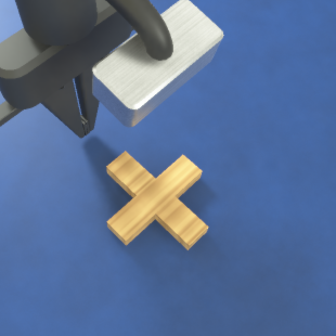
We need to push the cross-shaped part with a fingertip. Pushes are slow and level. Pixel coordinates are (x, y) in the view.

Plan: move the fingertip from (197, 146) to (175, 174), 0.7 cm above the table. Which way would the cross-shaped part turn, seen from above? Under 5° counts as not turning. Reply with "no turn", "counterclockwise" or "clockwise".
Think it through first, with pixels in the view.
In the view, it goes mostly down.
The center of mass is at (155, 198).
The push's line passes through the center of mass.
Pushing down, through the center of mass, slides it with almost no turn.
Answer: no turn
